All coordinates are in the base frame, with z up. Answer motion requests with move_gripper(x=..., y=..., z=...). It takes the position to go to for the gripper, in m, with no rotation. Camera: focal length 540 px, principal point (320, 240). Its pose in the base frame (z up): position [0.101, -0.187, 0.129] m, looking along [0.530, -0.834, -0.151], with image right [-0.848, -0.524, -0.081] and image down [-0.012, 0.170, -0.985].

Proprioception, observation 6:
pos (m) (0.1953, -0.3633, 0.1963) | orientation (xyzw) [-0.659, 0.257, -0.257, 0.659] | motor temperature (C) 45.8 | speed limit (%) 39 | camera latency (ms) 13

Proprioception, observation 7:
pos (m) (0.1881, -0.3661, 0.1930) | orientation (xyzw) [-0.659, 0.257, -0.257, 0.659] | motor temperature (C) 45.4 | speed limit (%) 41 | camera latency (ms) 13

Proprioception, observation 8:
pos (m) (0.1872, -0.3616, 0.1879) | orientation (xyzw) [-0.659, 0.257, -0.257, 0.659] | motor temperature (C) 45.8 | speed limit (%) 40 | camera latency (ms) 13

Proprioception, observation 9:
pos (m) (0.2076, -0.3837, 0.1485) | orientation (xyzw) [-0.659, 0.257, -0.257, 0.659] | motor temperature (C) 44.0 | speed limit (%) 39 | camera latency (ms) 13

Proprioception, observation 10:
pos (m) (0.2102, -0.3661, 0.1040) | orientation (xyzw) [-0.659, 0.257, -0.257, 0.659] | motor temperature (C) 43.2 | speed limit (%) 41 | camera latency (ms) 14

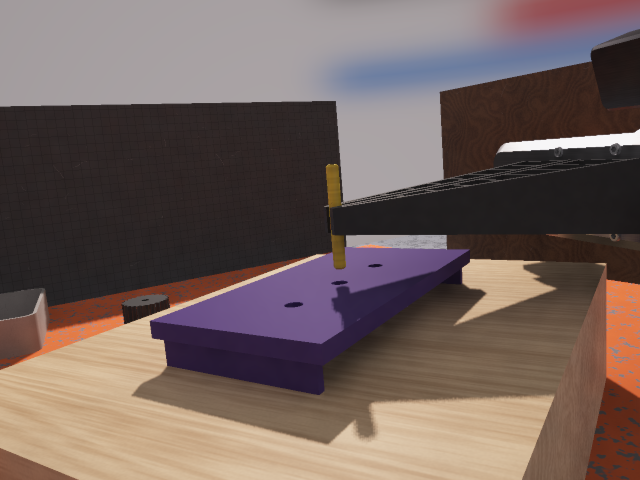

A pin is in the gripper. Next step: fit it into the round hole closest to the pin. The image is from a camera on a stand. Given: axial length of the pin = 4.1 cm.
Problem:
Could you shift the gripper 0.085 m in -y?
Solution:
move_gripper(x=0.2102, y=-0.4511, z=0.1040)
